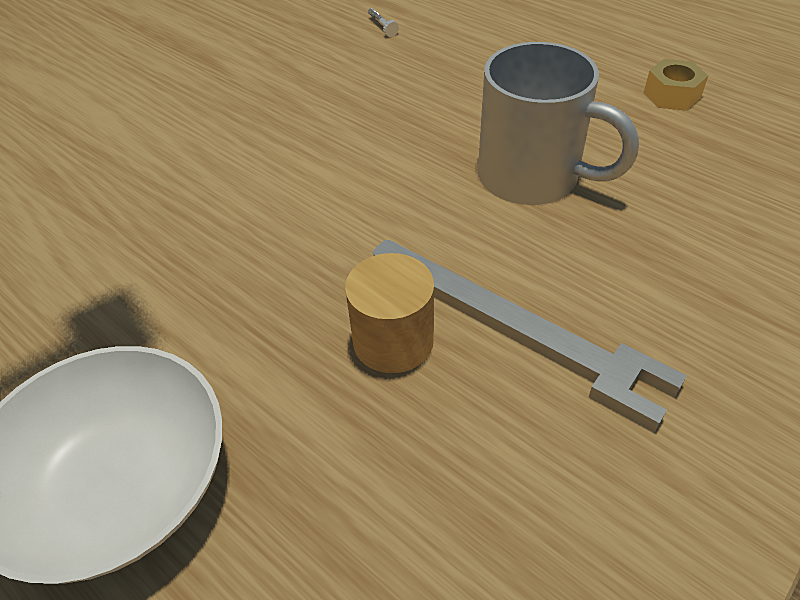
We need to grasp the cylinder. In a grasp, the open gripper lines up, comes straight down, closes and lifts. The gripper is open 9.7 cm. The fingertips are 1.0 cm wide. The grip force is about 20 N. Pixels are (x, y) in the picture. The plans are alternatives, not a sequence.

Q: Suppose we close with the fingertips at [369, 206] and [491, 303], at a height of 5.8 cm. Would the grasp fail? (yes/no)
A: yes

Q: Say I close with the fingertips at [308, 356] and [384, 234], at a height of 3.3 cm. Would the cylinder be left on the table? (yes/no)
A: yes

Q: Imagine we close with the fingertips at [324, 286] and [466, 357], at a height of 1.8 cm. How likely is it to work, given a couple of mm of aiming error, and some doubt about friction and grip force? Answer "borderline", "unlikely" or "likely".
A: likely

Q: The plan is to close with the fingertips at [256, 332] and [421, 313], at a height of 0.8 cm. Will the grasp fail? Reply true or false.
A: true

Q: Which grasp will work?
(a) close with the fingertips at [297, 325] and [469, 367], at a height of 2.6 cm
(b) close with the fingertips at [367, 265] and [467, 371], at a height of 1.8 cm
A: (b)

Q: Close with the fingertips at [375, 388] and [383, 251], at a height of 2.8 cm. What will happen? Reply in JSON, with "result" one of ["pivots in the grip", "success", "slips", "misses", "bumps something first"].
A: {"result": "success"}
